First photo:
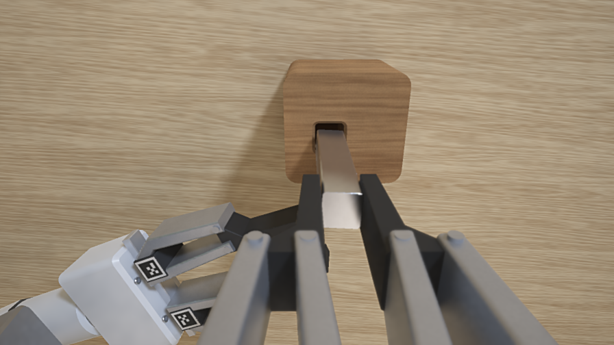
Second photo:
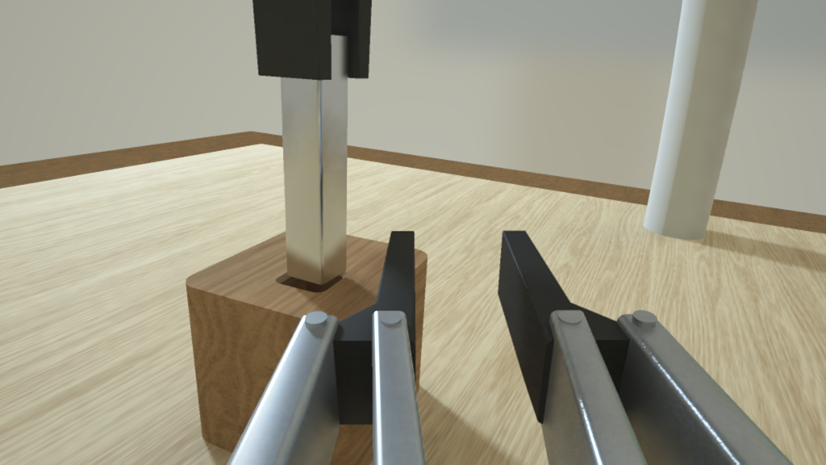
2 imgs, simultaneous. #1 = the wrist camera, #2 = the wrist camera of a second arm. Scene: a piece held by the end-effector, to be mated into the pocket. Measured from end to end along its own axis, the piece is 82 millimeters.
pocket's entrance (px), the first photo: [329, 138]
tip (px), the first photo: [329, 142]
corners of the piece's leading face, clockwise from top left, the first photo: [317, 129], [343, 130], [341, 155], [315, 154]
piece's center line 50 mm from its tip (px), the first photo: [335, 177]
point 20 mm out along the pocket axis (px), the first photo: [331, 149]
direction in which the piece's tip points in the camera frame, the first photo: [0.00, -0.40, 0.91]
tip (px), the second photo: [317, 272]
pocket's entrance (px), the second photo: [312, 276]
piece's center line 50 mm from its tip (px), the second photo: [315, 136]
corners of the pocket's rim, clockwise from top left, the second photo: [277, 280], [306, 263], [345, 273], [319, 291]
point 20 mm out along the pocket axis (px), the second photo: [311, 226]
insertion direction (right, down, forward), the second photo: [-0.05, 0.94, 0.33]
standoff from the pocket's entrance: 2 mm
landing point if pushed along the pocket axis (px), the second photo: [317, 278]
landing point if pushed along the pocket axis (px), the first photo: [329, 141]

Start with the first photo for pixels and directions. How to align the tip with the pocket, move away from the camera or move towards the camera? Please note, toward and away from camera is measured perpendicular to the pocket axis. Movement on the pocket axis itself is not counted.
towards

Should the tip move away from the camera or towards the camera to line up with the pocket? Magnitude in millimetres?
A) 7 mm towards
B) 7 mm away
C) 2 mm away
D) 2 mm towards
D

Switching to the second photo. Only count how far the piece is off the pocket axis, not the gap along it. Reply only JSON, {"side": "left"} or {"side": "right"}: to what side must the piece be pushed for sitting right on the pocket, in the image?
{"side": "left"}

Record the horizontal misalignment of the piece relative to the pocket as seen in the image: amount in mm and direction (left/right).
2 mm right

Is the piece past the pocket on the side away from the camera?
No

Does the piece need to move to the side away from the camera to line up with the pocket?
Yes
